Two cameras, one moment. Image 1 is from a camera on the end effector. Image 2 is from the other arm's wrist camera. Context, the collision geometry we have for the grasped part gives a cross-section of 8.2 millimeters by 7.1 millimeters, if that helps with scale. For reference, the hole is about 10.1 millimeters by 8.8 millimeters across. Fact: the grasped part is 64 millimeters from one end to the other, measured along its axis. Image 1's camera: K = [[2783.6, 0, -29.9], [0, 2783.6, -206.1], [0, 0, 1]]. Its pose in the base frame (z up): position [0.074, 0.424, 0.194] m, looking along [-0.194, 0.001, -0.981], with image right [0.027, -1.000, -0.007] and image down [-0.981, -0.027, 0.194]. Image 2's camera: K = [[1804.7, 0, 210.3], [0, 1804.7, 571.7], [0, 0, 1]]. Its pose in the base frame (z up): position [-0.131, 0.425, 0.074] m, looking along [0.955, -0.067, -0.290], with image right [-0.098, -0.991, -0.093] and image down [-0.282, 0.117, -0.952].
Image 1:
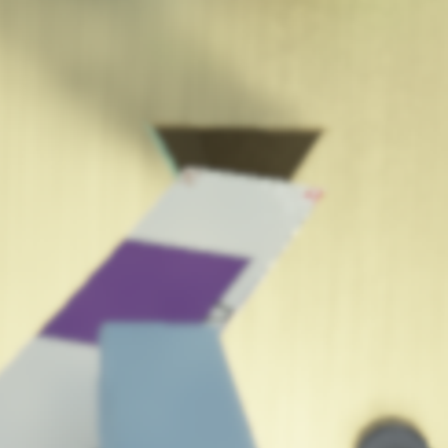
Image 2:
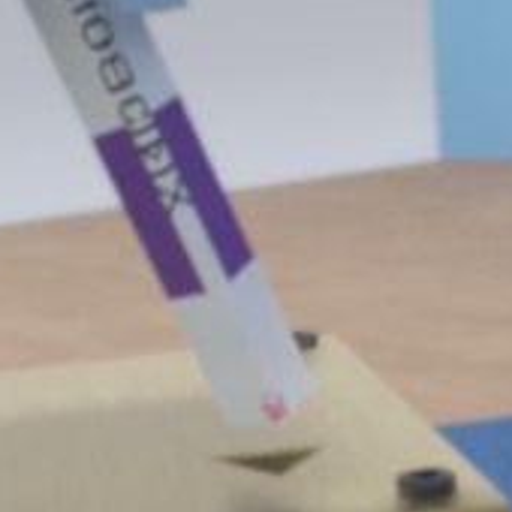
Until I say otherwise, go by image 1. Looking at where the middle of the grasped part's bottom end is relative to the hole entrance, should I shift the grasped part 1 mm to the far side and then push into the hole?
No. That move goes the wrong way. Tilt the grasped part's tail end 19° right and 6° to the far side, pivoting on its tip. Shift the grasped part 1 mm to the near side. Then guide it straight in.
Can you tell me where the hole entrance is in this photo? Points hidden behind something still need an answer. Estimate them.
(236, 178)
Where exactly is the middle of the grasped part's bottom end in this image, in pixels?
(254, 218)
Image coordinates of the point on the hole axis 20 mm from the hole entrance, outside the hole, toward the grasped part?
(270, 305)
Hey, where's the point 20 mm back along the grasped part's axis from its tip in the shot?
(152, 343)
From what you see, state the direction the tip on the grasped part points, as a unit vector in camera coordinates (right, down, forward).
[0.35, -0.18, 0.92]
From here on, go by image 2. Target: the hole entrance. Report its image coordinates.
(270, 458)
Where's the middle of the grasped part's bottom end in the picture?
(275, 411)
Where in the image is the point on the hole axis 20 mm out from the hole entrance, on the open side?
(250, 224)
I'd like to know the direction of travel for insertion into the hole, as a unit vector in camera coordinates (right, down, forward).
[0.09, 0.95, 0.29]
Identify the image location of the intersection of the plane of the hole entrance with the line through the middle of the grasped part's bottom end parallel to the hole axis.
(279, 460)
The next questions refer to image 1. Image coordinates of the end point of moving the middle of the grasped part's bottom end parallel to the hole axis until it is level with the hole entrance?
(247, 193)
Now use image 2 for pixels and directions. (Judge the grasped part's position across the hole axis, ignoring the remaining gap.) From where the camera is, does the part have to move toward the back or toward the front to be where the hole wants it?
back
